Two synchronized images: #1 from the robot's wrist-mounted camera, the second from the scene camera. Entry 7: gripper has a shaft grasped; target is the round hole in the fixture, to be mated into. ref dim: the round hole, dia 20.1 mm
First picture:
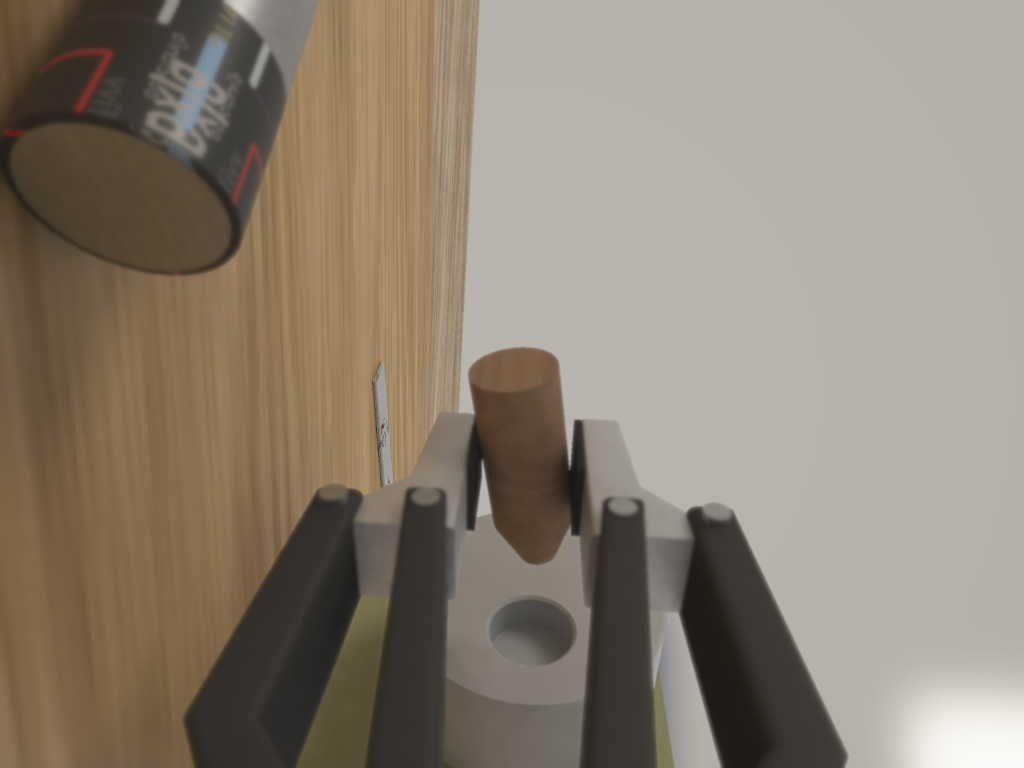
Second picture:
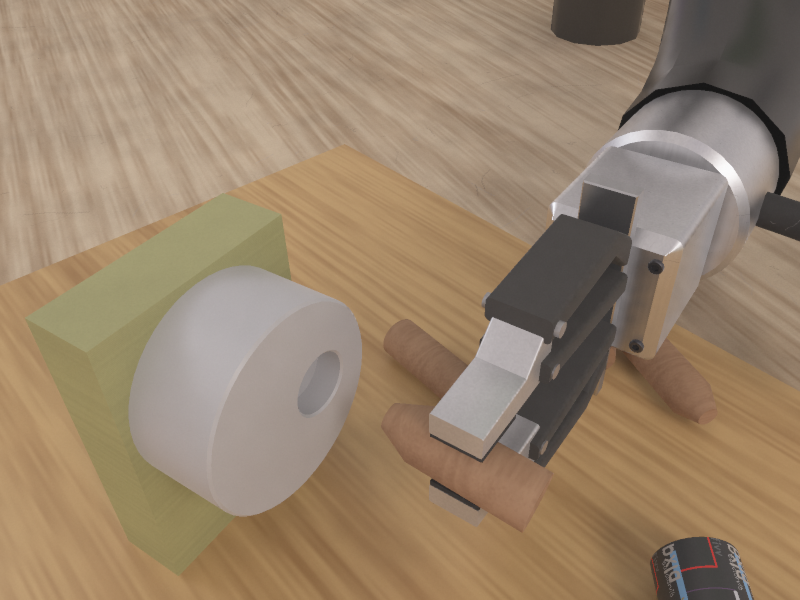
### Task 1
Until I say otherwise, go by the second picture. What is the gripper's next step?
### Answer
Swing the shaft's tail end 4° toward the top of the picture and 8° toward the viewer, pivoting on its leading end. Then slide it straight in.
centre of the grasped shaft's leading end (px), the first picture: [538, 551]
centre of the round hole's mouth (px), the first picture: [531, 629]
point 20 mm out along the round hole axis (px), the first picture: [535, 565]
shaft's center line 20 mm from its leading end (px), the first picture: [528, 478]
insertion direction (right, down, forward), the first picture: [-0.03, 0.87, 0.49]
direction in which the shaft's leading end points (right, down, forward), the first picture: [0.12, 0.86, 0.50]
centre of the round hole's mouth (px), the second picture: [321, 383]
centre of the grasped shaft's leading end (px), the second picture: [389, 415]
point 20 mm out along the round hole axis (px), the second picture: [377, 411]
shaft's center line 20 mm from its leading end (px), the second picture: [451, 451]
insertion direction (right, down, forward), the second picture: [-0.83, -0.33, 0.44]
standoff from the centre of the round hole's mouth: 24.1 mm
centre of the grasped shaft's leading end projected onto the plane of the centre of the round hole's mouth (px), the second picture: [321, 382]
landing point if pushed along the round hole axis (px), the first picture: [533, 629]

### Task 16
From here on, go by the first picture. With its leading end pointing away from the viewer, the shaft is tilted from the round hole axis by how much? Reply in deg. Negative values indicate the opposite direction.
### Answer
1
